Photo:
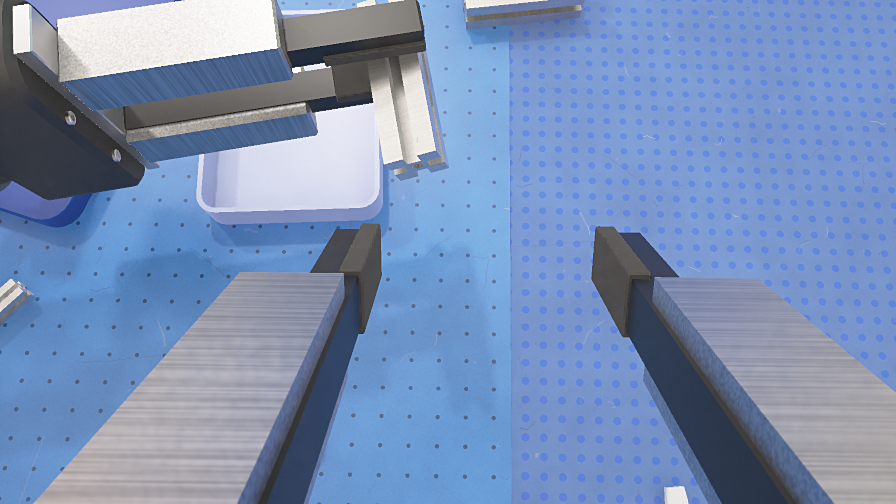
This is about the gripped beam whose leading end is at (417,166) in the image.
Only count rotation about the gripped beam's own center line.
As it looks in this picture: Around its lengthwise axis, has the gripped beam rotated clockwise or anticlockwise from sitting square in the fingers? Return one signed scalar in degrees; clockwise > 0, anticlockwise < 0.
-14
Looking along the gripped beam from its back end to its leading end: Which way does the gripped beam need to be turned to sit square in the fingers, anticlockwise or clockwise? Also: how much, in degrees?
Anticlockwise, 14°
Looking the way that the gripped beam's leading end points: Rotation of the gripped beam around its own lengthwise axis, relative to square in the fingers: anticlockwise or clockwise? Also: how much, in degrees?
Clockwise, 14°
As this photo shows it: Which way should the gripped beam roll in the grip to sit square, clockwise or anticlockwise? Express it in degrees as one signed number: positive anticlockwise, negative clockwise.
-14
